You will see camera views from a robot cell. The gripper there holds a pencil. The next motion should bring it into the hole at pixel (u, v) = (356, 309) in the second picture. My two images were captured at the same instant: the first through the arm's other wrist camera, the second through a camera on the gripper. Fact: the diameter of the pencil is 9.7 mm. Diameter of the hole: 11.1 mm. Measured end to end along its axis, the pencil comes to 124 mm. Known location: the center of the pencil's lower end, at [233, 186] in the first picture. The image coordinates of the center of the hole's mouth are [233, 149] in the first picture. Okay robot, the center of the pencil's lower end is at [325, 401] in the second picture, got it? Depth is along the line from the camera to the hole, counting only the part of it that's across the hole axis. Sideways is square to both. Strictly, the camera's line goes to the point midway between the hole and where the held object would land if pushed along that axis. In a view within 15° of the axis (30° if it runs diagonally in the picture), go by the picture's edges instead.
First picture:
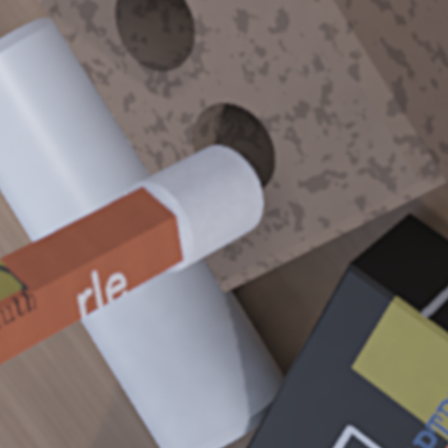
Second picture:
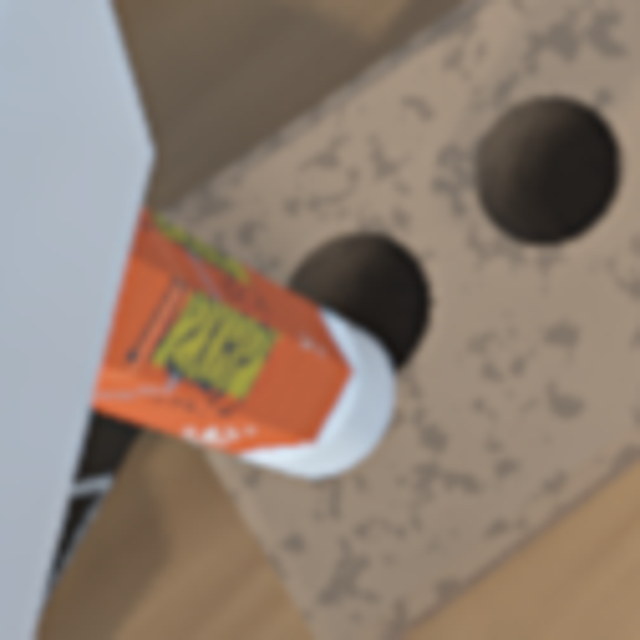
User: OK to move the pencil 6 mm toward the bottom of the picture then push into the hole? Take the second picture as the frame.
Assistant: Not yet. That move goes the wrong way. Tilt the pencil's rear end 8° toward the bottom of the picture, pivoting on its leading end. Move the pencil 6 mm toward the top of the picture. Then slide it straight in.
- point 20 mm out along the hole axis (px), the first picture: [124, 220]
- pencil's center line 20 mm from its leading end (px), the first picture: [95, 260]
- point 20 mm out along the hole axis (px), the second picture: [285, 311]
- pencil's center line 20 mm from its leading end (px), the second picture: [247, 366]
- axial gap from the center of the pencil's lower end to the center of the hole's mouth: 9 mm
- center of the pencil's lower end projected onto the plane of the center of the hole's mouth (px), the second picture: [356, 395]
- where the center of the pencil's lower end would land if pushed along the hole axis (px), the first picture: [279, 155]
